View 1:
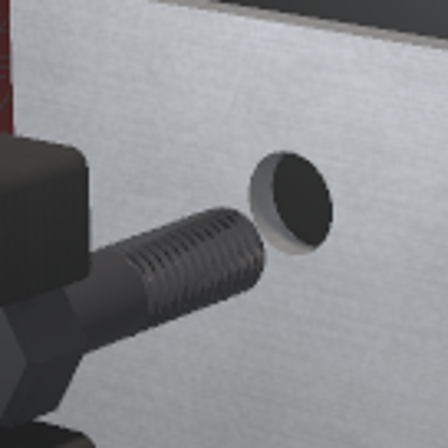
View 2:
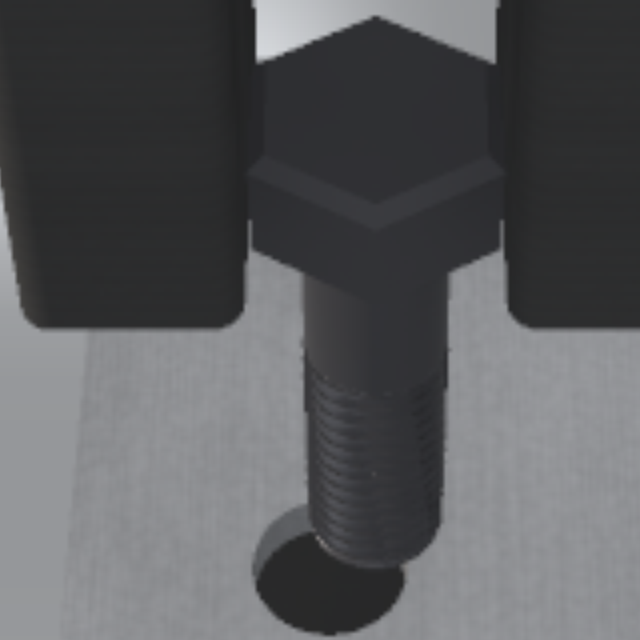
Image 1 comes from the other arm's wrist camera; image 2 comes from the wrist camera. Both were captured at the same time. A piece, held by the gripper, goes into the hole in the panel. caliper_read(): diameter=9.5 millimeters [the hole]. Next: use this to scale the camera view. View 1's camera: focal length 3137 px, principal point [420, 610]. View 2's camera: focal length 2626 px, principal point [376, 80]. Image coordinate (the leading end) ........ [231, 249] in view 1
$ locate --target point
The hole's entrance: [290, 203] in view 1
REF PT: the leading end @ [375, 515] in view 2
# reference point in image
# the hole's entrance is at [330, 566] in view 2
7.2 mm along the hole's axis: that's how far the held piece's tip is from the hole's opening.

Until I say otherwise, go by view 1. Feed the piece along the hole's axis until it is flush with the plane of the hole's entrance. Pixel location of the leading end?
[282, 231]
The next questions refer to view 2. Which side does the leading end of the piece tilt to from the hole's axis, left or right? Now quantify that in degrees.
0.1° left
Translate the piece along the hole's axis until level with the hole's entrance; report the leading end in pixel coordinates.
[375, 579]
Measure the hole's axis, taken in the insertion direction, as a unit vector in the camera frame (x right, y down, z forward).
[0.00, 0.66, 0.75]
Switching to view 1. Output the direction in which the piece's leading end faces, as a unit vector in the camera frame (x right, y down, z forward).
[0.55, -0.32, 0.77]
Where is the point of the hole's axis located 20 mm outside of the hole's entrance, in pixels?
[143, 252]
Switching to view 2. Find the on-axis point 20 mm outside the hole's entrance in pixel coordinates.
[325, 376]
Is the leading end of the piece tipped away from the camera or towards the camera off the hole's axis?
towards
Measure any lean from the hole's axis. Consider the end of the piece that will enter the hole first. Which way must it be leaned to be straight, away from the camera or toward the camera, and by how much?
Away from the camera, 2.3°
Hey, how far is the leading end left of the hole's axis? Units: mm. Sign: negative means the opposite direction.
-2.7
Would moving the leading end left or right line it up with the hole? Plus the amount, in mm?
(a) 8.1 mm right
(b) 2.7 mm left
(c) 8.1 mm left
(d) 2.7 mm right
b
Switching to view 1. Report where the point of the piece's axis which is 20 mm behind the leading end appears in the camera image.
[86, 303]
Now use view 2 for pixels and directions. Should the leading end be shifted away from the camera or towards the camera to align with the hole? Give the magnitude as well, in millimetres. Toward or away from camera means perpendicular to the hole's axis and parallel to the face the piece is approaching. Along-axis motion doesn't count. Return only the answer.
1.0 mm away
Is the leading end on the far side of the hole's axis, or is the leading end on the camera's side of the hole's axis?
camera's side
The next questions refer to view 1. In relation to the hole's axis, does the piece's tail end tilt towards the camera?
yes
